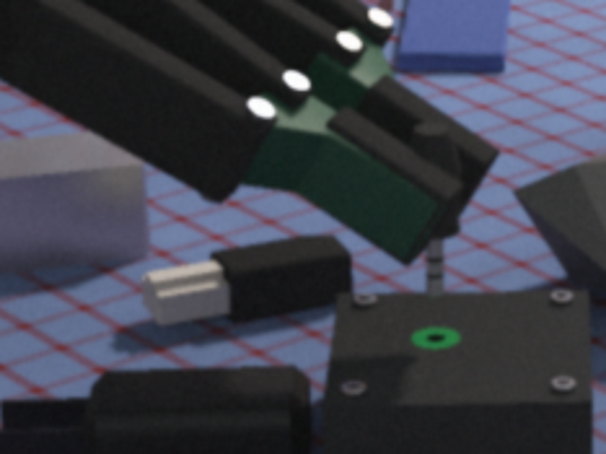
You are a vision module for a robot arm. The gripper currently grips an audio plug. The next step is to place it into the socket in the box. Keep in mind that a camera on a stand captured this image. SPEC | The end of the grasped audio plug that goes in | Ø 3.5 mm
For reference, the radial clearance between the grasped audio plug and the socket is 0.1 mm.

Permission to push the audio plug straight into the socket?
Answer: Yes. It's lined up and straight, so slide it straight in.
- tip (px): (435, 295)
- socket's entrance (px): (435, 338)
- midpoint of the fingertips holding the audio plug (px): (455, 208)
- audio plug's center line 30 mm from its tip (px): (432, 154)
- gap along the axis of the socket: 9.5 mm
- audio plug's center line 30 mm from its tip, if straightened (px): (432, 154)
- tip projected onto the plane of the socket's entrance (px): (436, 338)
